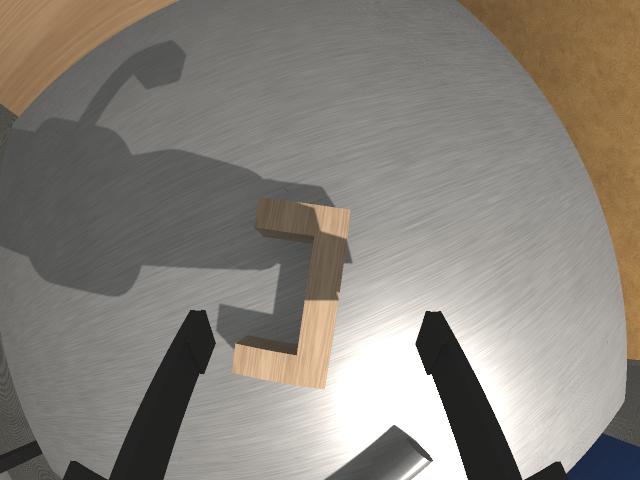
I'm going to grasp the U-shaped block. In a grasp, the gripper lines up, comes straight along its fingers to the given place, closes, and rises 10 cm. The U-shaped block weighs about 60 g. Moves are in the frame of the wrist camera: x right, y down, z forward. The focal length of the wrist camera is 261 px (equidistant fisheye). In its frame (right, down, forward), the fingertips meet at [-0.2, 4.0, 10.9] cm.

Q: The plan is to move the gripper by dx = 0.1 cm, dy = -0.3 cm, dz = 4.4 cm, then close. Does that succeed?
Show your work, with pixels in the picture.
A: Open fingertips: [240, 300] and [396, 301]
Their height above the table: 2.0 cm
Way in: clear.
The fingers overlap it by 1.8 cm from their tips.
Width at the pads: 2.2 cm
Once gripped, the pads press on it head-on.
Weight: about 60 g
Center of mass: [303, 294]
The pads can hold that.
Answer: Yes.
